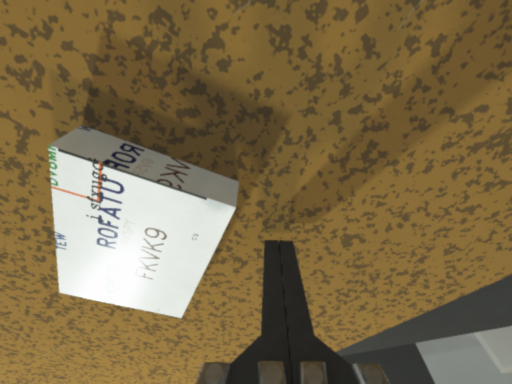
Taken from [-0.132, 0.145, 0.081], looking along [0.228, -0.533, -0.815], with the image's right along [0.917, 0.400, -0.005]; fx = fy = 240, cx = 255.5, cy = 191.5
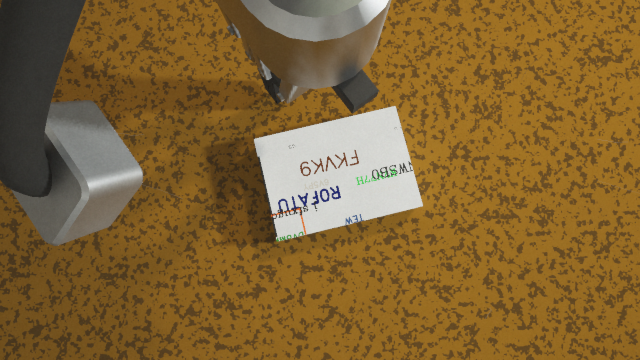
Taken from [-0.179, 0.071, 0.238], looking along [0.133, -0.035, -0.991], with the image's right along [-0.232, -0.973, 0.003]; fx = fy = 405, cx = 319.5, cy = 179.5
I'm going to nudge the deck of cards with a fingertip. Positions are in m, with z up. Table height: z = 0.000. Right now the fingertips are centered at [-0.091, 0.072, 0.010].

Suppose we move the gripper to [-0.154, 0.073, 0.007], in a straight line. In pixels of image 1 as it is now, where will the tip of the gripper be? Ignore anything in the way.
[134, 200]

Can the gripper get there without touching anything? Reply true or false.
false

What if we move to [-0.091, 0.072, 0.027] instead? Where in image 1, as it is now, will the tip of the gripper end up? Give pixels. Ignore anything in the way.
[281, 287]

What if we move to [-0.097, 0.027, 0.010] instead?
[229, 299]

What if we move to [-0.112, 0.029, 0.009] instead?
[204, 290]
